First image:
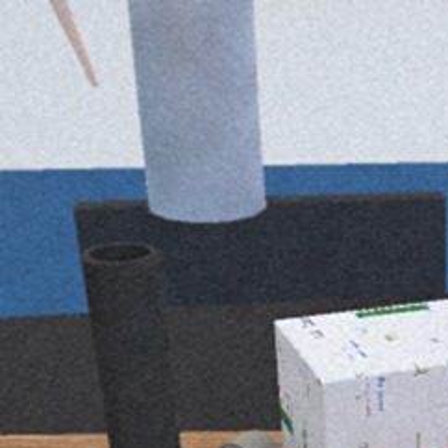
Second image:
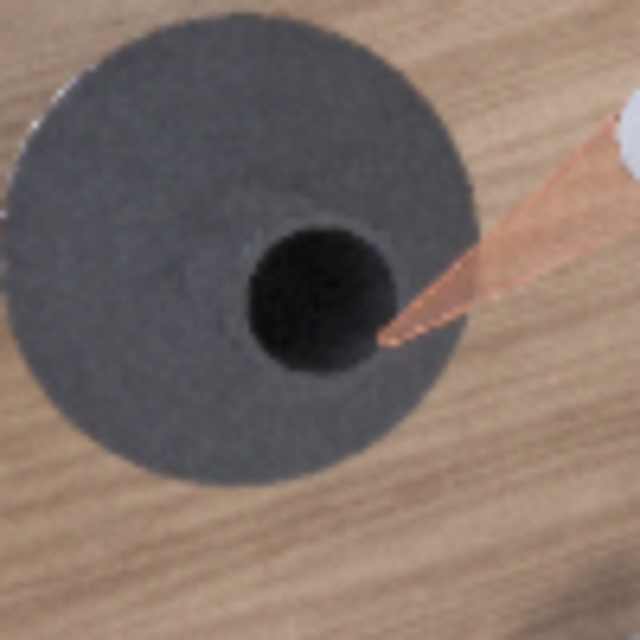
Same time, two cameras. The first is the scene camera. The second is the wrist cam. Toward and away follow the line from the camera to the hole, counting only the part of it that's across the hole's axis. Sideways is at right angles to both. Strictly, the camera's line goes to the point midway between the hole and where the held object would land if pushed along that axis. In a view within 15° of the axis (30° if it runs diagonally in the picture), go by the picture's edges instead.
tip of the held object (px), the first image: x=95, y=86
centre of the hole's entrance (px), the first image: x=119, y=252
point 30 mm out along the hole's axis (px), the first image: x=100, y=111
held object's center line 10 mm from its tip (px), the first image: x=74, y=38
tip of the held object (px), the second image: x=387, y=338
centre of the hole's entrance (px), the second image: x=321, y=301
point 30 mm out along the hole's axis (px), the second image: x=374, y=333
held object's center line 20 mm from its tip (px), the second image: x=484, y=272
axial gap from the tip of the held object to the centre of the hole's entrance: 35.1 mm
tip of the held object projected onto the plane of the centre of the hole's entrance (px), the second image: x=322, y=299
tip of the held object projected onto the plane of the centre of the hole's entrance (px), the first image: x=118, y=252
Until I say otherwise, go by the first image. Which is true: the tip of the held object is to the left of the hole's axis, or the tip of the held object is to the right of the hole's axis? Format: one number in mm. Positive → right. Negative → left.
-0.1
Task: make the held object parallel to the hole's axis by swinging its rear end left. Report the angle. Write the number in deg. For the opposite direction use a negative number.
-16
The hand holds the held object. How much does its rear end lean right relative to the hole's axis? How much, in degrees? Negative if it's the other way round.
-16
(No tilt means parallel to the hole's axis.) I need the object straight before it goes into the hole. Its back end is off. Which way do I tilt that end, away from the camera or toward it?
Away from the camera.
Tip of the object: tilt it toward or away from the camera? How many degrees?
Toward, 10°
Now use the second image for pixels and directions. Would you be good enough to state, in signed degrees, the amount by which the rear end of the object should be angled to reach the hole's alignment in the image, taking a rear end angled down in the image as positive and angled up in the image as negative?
+16°
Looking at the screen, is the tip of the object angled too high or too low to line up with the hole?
Too low
